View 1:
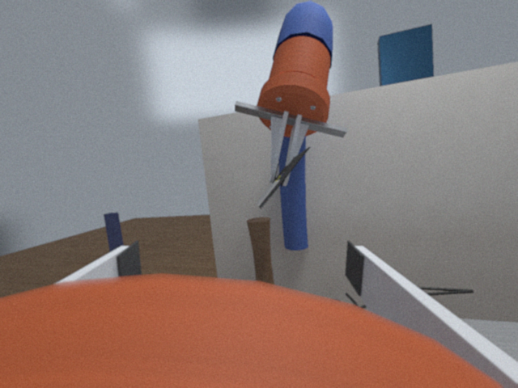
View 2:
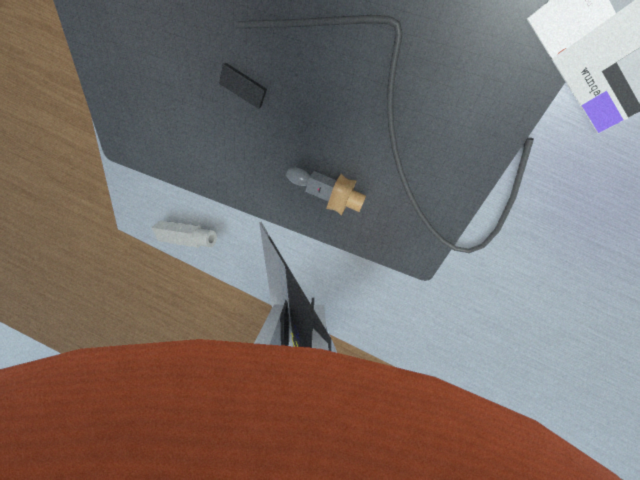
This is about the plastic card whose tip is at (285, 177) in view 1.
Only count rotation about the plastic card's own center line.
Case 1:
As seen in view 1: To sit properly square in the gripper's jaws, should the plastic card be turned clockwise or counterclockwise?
Counterclockwise
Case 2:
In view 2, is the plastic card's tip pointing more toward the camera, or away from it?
Away
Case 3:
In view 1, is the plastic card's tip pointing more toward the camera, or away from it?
Toward
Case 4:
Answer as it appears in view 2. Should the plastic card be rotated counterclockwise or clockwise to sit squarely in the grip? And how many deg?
Clockwise, 25°
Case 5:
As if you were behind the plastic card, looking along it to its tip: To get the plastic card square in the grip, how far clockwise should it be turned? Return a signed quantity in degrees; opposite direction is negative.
25
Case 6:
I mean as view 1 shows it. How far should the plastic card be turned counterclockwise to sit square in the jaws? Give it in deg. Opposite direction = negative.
25
